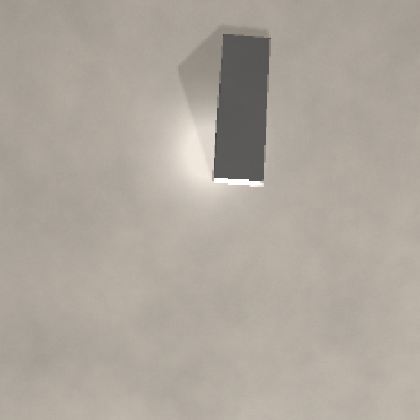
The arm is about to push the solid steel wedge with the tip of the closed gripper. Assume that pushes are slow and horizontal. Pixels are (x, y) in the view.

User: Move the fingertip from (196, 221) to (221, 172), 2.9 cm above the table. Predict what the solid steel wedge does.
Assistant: It slides along with almost no turn.
